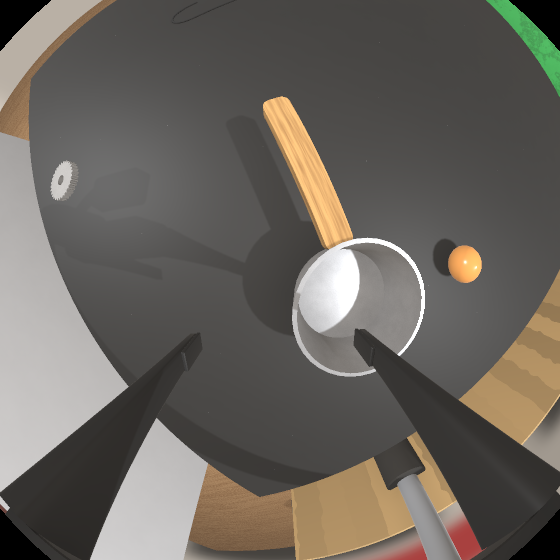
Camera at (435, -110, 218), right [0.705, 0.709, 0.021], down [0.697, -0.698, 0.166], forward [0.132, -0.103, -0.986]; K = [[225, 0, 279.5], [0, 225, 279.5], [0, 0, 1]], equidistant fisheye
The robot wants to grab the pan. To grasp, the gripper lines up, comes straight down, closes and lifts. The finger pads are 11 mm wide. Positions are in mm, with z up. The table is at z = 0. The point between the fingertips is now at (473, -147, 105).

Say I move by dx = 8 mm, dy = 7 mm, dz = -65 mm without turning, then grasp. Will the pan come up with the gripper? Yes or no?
Yes
